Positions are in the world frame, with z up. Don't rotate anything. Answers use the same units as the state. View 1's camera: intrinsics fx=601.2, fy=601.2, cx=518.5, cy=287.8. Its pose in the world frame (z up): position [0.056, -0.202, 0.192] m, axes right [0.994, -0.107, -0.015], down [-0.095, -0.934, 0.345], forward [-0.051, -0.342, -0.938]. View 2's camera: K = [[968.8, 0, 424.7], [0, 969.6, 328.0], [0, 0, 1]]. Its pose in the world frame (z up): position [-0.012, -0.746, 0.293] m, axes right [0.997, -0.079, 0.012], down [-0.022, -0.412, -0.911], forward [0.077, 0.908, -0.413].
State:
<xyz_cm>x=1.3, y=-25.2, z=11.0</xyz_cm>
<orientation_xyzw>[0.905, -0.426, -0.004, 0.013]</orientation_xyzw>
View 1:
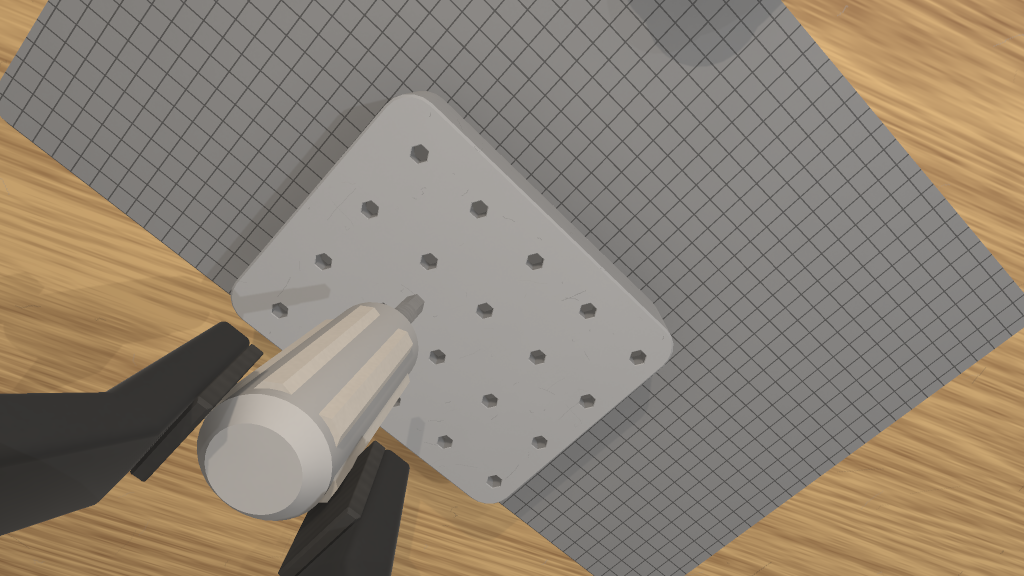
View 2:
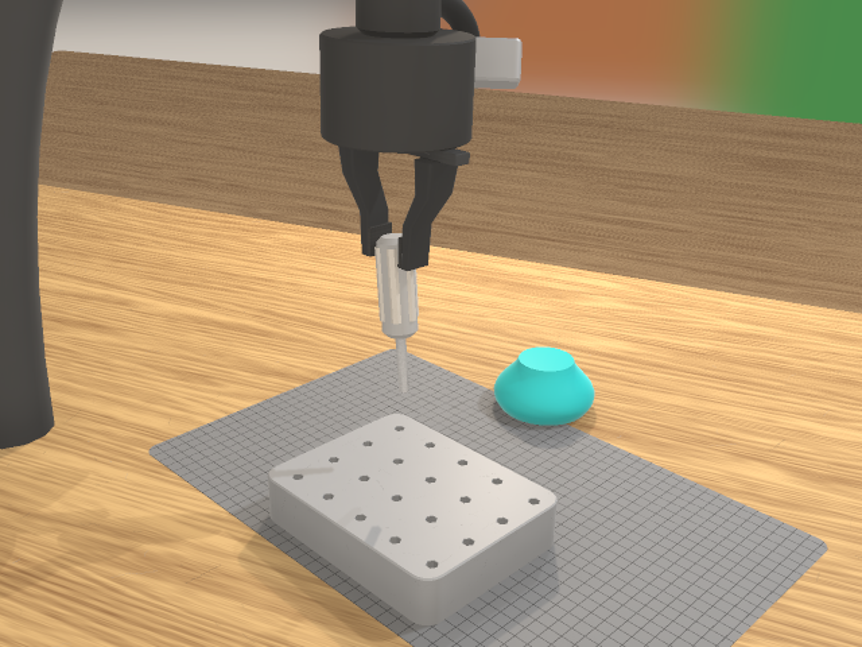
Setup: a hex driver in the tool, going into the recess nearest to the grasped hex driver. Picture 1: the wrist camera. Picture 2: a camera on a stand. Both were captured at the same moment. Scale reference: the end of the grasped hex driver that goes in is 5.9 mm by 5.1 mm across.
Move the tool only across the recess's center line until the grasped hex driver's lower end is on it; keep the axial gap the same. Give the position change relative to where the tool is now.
x=-0.3, y=-0.2, z=0.0

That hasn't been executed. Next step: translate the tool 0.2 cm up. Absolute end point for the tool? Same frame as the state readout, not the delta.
x=1.3, y=-25.2, z=11.2
